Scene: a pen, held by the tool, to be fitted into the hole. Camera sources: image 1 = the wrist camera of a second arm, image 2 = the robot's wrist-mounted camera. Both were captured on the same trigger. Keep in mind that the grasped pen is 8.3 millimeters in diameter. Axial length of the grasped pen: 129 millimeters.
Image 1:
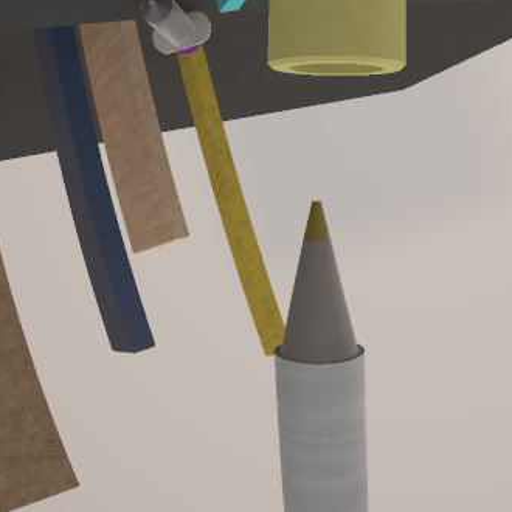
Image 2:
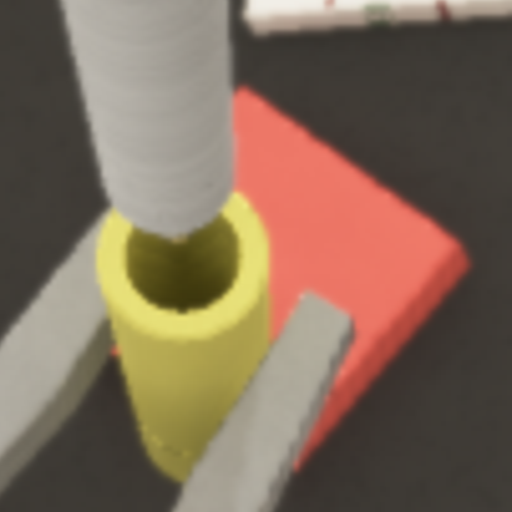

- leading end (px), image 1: (316,201)
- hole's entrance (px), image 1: (336,69)
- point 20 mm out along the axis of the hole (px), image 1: (337,284)
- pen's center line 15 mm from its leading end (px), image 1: (319,361)
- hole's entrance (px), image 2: (182,256)
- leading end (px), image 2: (179,238)
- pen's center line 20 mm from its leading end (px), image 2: (165,137)
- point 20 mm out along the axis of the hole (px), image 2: (170,165)
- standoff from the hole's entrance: 12.0 mm
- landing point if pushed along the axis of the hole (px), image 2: (186,288)
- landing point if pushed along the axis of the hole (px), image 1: (317,66)
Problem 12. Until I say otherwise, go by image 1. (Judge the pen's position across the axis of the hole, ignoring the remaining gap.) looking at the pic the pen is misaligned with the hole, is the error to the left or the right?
to the left
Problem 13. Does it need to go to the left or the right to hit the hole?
right
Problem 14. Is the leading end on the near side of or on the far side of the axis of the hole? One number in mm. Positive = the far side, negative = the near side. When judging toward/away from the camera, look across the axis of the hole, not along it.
-1.7
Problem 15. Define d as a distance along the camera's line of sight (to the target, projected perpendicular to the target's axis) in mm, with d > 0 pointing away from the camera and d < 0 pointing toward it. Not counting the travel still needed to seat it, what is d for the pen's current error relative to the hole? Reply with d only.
-1.7
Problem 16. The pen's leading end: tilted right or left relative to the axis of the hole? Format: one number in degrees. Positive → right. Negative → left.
0
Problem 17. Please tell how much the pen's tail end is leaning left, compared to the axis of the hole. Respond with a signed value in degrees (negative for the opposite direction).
0
